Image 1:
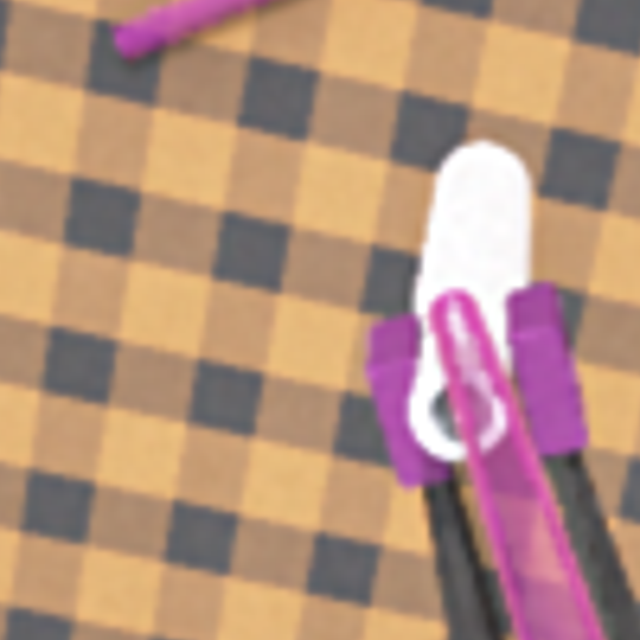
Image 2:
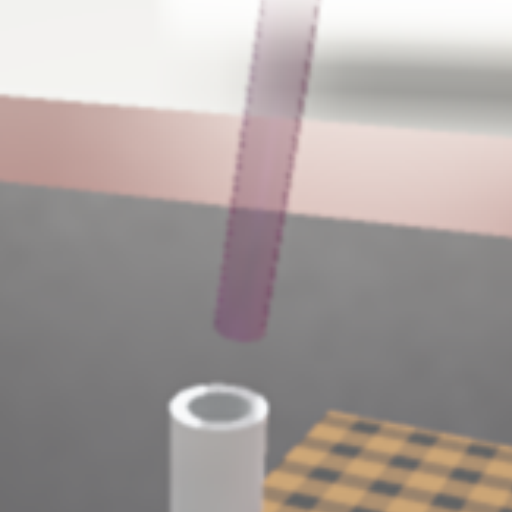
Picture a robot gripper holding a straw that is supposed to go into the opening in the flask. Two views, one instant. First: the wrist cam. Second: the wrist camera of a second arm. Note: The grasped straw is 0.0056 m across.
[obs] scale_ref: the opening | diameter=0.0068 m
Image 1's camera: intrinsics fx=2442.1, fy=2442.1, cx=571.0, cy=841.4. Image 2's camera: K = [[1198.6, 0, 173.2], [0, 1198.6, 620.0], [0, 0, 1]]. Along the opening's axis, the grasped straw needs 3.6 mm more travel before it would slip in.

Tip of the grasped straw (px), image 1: (454, 315)
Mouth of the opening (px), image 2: (219, 406)
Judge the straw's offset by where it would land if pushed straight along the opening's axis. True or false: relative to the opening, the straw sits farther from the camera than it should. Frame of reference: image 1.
False
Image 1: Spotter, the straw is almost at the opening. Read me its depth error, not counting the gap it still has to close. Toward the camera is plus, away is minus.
+10.9 mm
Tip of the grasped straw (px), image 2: (239, 329)
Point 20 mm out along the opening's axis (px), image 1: (453, 472)
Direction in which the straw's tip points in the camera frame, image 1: [-0.12, -0.44, 0.89]
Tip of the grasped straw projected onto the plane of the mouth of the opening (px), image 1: (456, 306)
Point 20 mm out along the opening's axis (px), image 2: (224, 209)
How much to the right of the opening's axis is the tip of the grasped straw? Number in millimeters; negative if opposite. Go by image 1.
-1.6
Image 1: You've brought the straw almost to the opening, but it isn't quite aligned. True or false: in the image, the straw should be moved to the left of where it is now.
False
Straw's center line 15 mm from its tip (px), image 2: (261, 189)
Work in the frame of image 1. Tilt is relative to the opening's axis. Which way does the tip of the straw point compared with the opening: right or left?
Left
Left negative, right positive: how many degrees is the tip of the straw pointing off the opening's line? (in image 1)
-6°
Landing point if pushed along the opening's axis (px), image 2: (238, 361)
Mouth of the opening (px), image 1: (459, 412)
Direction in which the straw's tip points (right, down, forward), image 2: [-0.11, 0.77, 0.63]
